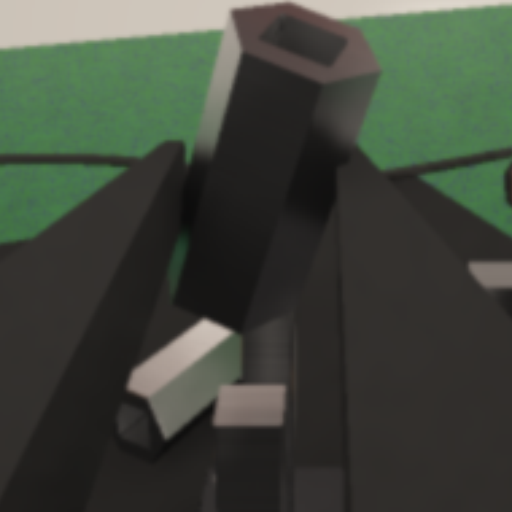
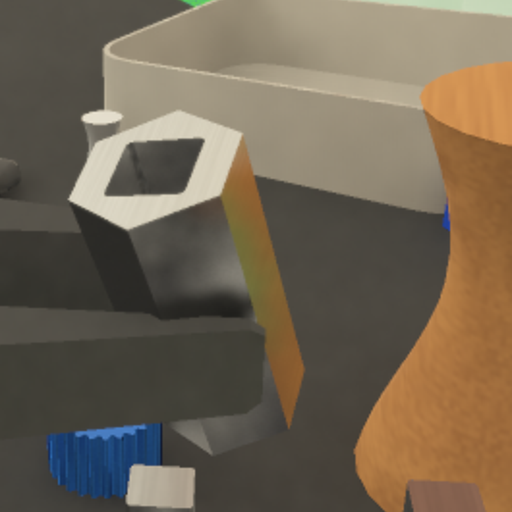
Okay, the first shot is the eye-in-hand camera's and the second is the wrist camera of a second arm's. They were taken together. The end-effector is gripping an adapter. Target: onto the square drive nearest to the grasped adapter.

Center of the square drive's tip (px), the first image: (250, 404)
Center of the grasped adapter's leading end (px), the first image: (229, 282)
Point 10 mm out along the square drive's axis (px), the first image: (249, 340)
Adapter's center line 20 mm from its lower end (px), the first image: (262, 175)
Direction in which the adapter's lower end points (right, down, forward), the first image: [-0.28, 0.85, 0.44]
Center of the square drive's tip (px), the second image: (161, 486)
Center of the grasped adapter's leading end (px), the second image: (231, 396)
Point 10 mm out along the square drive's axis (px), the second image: (161, 430)
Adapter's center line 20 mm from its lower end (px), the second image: (198, 298)
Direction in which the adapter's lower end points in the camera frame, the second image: [0.35, 0.67, 0.65]
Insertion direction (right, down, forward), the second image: [0.07, 0.86, 0.50]
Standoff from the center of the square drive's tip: 14 mm
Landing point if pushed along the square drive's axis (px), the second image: (228, 474)
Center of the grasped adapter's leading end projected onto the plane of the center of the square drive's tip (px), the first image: (231, 365)
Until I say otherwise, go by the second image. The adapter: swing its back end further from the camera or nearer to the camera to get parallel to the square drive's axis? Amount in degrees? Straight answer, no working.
16 deg further
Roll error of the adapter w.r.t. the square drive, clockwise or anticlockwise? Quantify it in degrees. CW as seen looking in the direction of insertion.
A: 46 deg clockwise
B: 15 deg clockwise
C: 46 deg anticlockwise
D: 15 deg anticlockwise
B
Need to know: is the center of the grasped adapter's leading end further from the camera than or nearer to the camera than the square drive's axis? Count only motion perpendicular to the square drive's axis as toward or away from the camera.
Further
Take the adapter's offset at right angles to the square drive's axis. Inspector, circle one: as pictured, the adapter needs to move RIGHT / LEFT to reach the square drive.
Left
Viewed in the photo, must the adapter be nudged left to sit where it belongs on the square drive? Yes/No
Yes
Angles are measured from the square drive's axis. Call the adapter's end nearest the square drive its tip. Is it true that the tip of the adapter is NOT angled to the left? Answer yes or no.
yes
